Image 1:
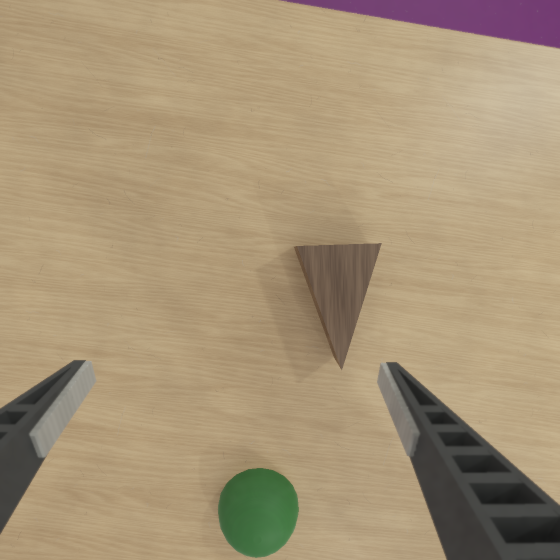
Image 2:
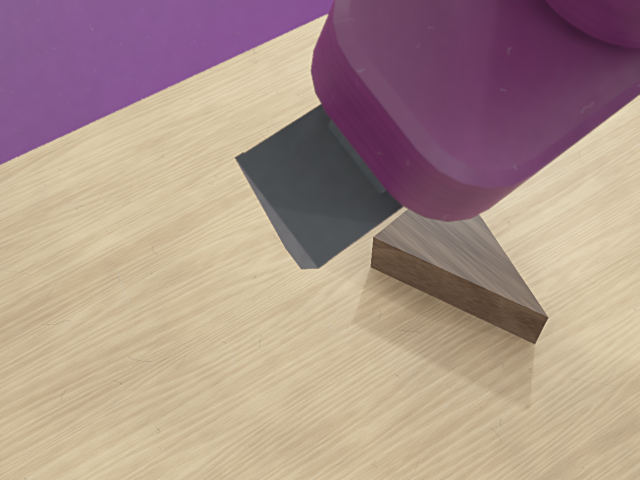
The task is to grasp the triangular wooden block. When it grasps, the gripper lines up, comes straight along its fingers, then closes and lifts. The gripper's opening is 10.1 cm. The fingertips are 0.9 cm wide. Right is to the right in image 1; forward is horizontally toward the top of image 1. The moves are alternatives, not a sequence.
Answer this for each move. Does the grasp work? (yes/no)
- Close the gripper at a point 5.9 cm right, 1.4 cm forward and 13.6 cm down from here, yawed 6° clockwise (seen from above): yes
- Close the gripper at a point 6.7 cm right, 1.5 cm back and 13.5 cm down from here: yes
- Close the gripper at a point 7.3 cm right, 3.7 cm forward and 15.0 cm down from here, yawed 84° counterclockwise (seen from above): no
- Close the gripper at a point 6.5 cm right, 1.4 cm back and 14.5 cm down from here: yes
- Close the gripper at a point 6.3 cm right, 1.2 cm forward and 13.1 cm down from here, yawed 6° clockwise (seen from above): no
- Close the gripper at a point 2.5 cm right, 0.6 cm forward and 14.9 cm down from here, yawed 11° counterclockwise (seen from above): no
